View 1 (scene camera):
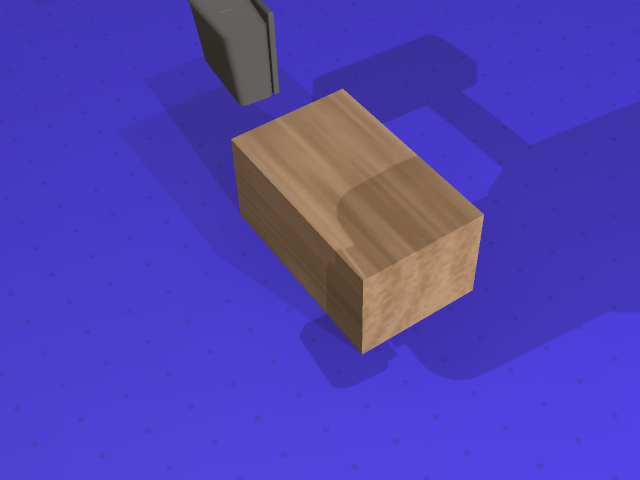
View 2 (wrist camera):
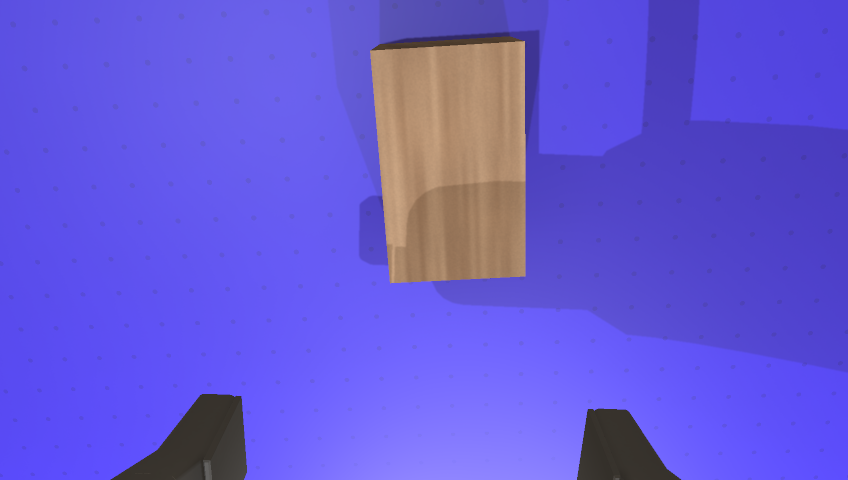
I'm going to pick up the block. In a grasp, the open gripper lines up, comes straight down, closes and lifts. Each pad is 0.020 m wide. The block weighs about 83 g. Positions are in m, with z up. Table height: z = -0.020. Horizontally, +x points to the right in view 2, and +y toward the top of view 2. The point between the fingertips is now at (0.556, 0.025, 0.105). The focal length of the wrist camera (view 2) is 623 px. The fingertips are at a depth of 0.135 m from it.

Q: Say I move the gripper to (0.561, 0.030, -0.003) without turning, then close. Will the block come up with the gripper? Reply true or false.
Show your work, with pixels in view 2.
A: Open fingertips: (335, 239) and (529, 247)
Their height above the table: 0.017 m
Way in: clear.
The fingers overlap it by 0.021 m from their tips.
Width at the pads: 0.047 m
Once gripped, the pads press on it head-on.
Weight: about 83 g
Center of mass: (450, 157), 0.034 m horizontally from the middle of where it's gripped
The pads can hold that.
Answer: true

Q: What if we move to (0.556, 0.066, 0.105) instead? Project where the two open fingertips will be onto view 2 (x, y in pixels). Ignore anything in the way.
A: (225, 260) and (601, 274)

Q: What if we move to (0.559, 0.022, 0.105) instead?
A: (259, 444) and (593, 457)

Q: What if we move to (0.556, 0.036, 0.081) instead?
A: (266, 335) and (563, 346)

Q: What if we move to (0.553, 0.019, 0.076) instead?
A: (264, 385) and (541, 395)

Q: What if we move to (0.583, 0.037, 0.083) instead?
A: (376, 337) and (677, 348)

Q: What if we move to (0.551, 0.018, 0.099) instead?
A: (235, 442) and (553, 454)
